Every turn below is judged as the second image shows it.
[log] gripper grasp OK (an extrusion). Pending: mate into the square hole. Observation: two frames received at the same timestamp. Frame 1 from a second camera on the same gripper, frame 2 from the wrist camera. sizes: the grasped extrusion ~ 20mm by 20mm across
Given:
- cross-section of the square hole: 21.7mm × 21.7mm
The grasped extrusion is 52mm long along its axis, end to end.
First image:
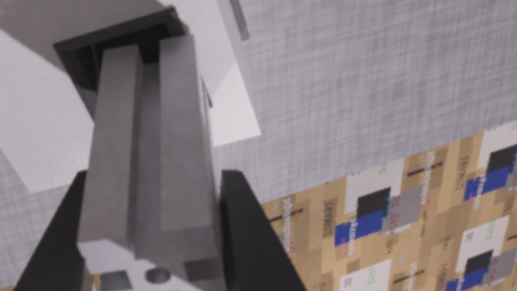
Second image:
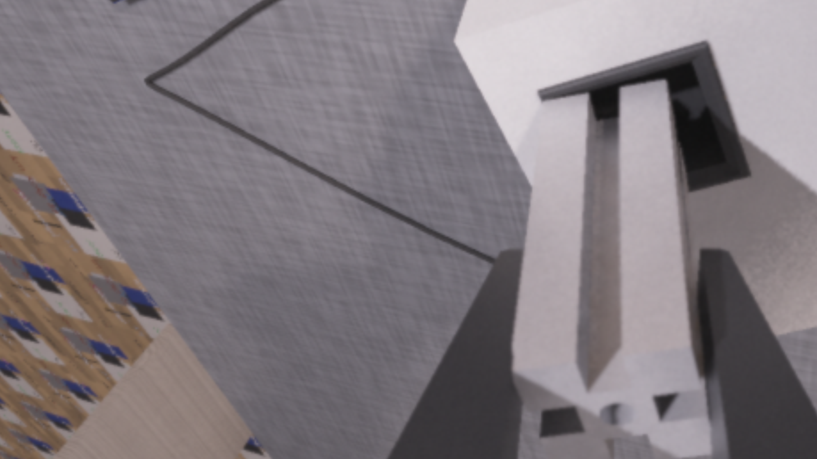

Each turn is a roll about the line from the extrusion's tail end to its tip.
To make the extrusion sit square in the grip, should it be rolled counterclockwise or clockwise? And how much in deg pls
clockwise, 12°
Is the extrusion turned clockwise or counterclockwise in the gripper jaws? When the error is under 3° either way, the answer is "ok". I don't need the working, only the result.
counterclockwise
